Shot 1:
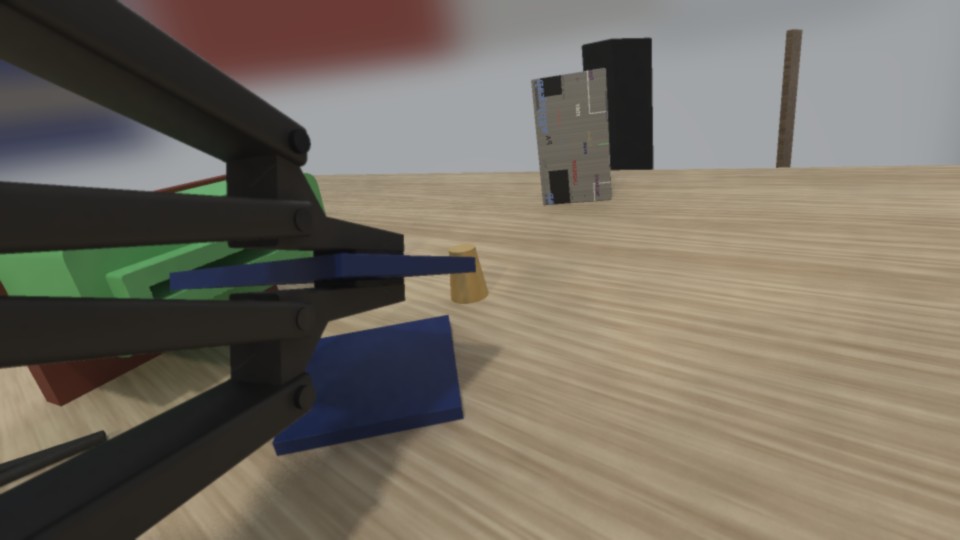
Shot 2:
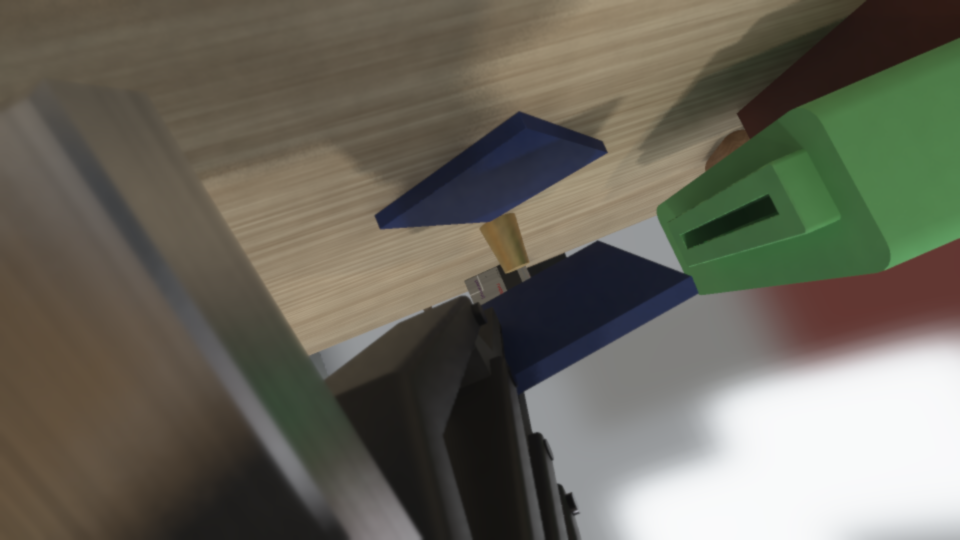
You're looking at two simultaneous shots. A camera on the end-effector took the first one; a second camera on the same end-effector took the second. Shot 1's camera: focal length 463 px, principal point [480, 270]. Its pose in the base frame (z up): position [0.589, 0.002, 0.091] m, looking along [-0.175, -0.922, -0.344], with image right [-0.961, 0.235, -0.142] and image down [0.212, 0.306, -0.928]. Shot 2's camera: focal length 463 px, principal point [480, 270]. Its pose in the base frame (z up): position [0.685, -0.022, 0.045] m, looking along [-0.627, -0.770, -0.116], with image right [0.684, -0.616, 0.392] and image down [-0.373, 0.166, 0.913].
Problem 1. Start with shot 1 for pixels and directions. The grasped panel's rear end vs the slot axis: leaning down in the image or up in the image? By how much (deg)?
up, 5°
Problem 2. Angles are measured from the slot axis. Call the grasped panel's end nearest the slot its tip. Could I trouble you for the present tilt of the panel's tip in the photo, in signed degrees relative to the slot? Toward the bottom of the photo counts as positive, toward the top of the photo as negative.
+5°
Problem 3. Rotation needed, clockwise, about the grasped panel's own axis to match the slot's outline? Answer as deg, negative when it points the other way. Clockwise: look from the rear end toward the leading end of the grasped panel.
-21
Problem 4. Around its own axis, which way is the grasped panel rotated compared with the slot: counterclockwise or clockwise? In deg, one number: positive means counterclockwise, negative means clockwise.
-21
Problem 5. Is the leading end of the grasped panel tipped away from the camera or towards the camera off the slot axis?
away
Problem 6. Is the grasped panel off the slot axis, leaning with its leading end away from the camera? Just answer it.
yes
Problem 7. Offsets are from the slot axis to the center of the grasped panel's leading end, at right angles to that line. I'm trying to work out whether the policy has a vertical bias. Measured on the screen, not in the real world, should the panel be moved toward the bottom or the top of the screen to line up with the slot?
Top
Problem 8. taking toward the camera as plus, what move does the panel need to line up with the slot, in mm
-10 mm
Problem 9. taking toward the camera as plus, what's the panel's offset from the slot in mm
+10 mm
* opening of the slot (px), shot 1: [228, 263]
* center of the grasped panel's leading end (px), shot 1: [260, 278]
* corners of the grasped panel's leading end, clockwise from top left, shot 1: [168, 272], [326, 270], [327, 282], [169, 290]
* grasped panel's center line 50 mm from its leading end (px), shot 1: [374, 268]
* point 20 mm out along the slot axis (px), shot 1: [264, 265]
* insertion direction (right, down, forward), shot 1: [-0.89, -0.03, 0.45]
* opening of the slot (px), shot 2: [719, 226]
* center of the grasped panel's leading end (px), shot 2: [638, 261]
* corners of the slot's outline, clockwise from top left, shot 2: [680, 235], [767, 193], [778, 214], [687, 249]
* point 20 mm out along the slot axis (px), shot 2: [662, 251]
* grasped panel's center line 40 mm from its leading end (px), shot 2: [520, 327]
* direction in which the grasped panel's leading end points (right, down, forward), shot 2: [0.87, -0.49, 0.02]
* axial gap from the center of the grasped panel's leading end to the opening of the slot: 32 mm
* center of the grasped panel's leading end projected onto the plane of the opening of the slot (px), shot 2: [737, 218]
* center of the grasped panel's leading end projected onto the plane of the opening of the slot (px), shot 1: [201, 275]
